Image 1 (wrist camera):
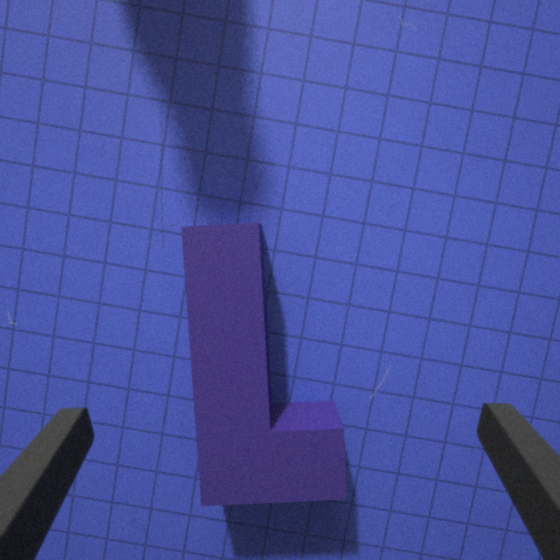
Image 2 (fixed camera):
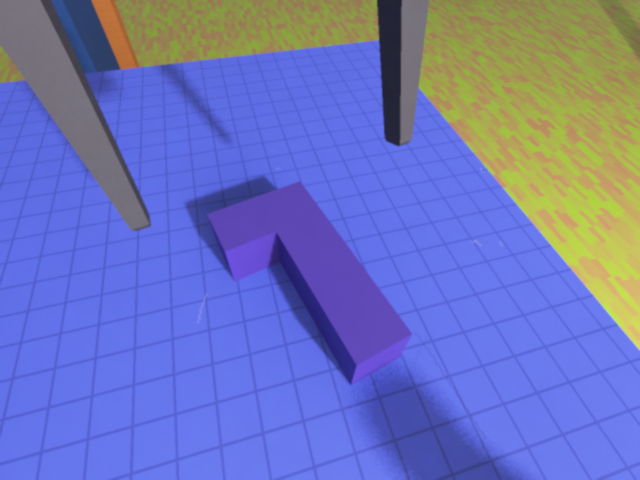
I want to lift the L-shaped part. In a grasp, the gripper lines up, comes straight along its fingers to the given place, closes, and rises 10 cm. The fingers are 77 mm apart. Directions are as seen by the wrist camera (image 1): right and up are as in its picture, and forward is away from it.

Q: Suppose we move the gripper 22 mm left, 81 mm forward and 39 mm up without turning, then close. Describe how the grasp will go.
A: It's held firmly, and lifts cleanly.

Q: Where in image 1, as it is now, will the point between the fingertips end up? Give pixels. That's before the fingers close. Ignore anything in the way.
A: [225, 249]

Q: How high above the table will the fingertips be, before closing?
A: 7 mm
